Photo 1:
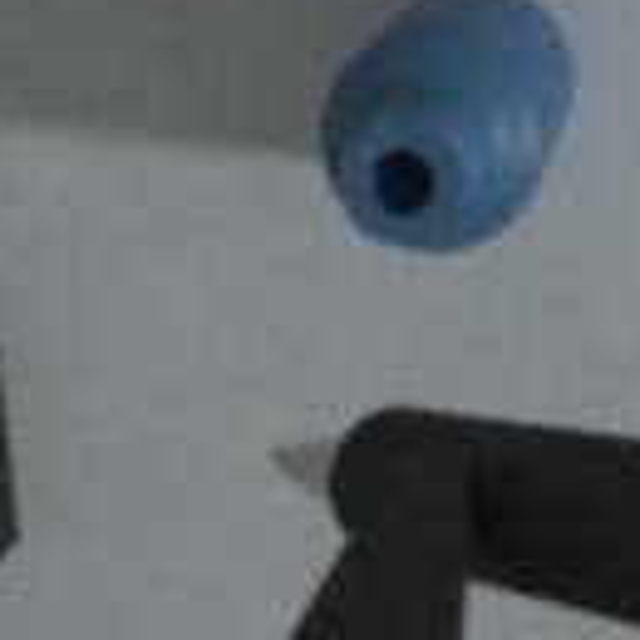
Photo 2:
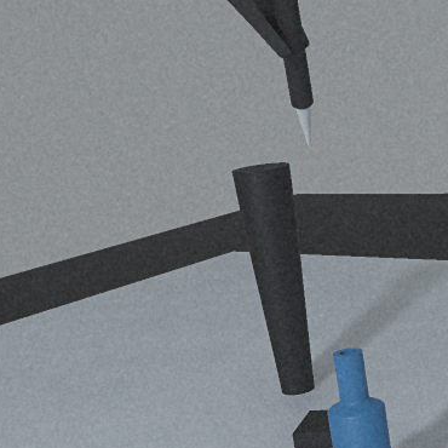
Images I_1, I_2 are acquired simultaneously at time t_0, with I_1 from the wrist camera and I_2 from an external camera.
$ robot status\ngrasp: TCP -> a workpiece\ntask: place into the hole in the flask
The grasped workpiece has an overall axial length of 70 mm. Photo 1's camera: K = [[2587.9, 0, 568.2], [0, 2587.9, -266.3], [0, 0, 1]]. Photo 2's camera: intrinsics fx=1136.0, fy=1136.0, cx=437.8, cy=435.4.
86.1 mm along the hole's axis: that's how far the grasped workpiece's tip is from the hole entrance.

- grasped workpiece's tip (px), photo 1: x=275, y=456
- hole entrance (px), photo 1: x=401, y=183
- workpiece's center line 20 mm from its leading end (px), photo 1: x=391, y=480
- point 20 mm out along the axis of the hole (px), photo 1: x=371, y=225
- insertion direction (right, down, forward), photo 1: [0.07, -0.02, 1.00]
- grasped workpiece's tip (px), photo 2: x=309, y=146
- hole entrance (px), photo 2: x=347, y=352
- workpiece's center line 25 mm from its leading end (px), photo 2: x=300, y=92
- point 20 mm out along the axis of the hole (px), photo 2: x=340, y=306
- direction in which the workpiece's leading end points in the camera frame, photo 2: [0.04, 0.60, 0.80]
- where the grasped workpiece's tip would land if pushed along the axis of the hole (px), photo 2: x=341, y=355
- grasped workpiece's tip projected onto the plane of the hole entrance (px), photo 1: x=437, y=197

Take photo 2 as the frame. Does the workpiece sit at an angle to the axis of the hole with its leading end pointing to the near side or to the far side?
far side

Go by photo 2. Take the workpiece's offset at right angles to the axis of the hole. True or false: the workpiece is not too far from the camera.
True

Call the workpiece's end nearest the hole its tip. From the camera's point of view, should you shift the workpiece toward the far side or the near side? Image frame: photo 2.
The far side
